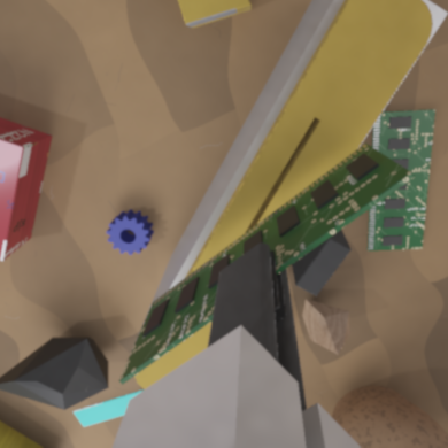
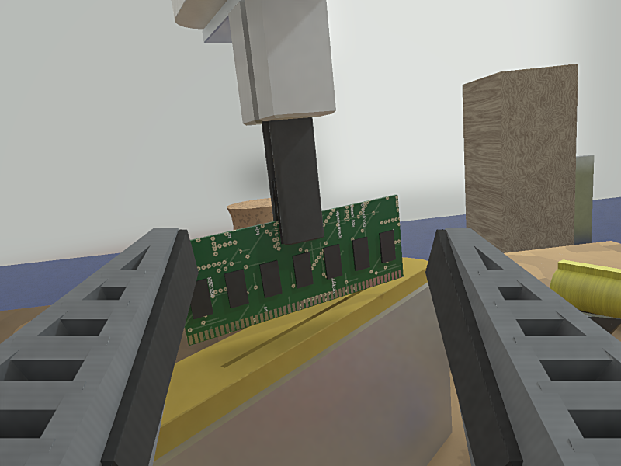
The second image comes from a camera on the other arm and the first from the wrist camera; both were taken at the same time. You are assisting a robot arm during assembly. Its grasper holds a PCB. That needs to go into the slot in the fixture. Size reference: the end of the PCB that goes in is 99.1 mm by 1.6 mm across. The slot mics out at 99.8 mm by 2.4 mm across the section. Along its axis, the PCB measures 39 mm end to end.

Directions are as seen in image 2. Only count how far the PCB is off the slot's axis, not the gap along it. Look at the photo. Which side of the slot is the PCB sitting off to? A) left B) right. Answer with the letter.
A
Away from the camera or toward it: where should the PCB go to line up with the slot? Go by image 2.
Away from it
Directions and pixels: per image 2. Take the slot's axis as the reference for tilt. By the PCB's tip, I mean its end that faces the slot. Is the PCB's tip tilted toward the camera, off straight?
No.
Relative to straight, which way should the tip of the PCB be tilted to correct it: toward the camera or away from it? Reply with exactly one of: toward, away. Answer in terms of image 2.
toward
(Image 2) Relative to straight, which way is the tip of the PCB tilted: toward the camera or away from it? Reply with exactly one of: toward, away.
away
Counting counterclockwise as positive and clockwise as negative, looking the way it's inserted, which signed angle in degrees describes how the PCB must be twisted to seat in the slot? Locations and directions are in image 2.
22°
